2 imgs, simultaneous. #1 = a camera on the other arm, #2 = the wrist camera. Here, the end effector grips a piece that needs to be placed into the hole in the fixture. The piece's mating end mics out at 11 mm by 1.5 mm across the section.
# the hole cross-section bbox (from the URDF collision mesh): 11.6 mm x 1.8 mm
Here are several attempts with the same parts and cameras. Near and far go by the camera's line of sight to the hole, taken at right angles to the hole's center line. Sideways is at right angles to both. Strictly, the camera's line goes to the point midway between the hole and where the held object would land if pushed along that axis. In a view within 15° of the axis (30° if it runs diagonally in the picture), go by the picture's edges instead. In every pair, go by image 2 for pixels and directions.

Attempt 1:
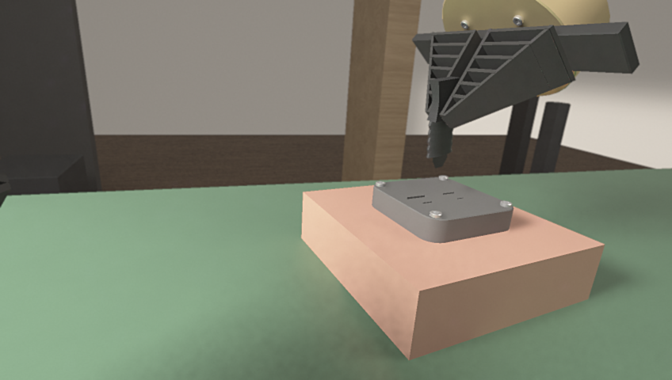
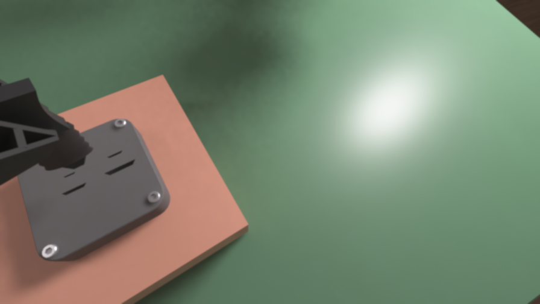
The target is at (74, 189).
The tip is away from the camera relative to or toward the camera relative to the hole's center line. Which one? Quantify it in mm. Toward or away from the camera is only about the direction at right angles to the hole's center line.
Toward, 6.0 mm
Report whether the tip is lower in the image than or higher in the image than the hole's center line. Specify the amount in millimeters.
Higher, 9.7 mm
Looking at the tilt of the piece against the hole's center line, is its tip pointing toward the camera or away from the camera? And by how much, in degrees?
Away, 2 degrees
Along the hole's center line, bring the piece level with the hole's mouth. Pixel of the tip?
(98, 177)
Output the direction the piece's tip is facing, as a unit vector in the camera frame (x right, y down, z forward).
[-0.17, 0.50, 0.85]

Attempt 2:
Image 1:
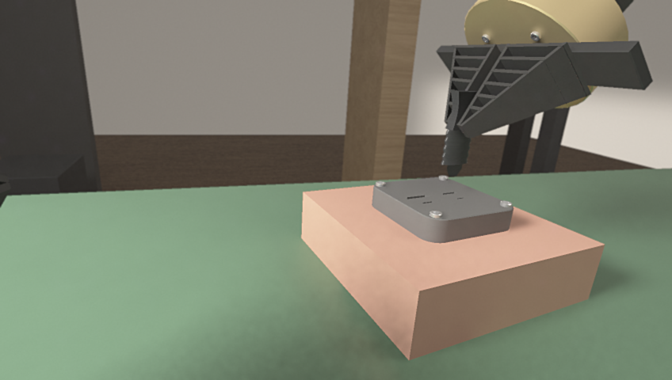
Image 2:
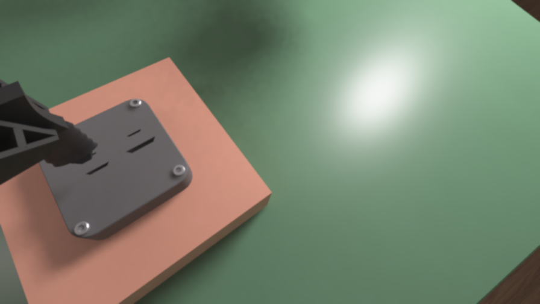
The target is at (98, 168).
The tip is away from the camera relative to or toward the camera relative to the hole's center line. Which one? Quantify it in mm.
0.0 mm
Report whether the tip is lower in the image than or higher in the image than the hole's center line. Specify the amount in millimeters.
Higher, 0.1 mm
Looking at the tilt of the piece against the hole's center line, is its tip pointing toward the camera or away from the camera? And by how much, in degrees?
0 degrees
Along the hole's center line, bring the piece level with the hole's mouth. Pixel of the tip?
(98, 168)
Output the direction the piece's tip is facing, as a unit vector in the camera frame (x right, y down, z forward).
[-0.09, 0.41, 0.91]

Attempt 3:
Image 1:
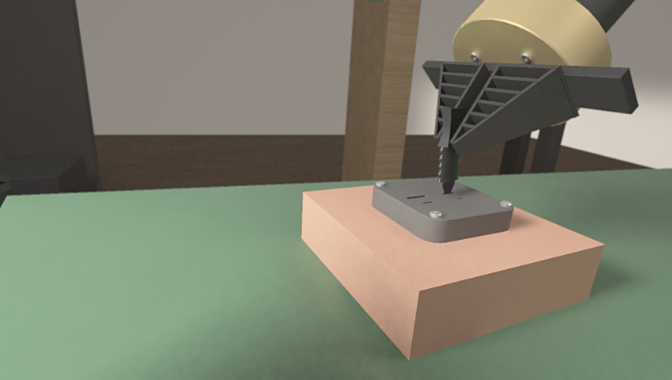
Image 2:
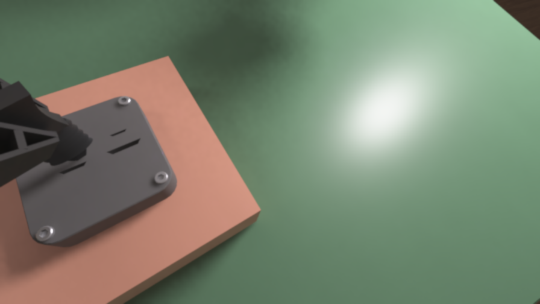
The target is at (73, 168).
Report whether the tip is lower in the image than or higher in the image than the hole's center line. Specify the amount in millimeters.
Higher, 5.6 mm
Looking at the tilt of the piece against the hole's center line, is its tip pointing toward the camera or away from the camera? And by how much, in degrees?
Away, 5 degrees
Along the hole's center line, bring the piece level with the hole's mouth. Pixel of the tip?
(83, 158)
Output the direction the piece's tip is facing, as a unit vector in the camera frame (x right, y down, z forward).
[-0.18, 0.36, 0.92]
